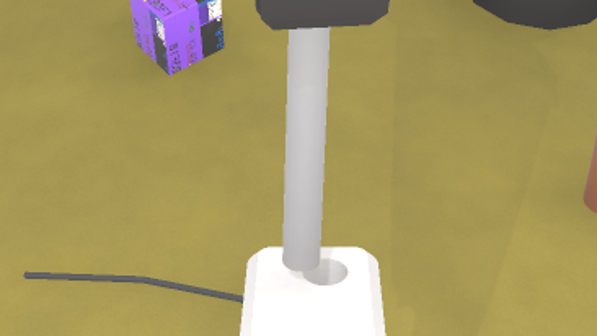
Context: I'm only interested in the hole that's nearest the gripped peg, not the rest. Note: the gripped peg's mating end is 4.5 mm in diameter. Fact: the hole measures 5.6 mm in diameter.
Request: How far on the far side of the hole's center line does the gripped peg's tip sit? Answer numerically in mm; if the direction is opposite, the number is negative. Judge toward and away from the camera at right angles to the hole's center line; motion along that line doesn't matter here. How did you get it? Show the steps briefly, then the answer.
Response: Leading end at (301, 260), hole at (324, 271)
Gap along the axis ≈ 3.1 mm
Pushed straight in, it lands at (301, 282)
Its miss has a component of 11.1 px to the near side
Scale that way ≈ 4.96 px/mm
Offset = 11.1 / 4.96 = 2.2 mm
=> -2.2

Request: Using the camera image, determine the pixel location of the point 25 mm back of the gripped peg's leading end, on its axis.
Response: (308, 66)

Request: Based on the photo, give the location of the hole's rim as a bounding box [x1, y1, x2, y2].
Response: [302, 258, 347, 285]

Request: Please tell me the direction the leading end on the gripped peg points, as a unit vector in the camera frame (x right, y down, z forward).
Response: [-0.03, 0.93, 0.35]

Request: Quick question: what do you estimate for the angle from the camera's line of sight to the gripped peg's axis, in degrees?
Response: 56°

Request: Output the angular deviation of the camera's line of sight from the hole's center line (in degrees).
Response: 55°

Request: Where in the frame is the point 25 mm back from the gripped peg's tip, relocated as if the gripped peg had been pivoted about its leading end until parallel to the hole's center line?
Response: (300, 68)
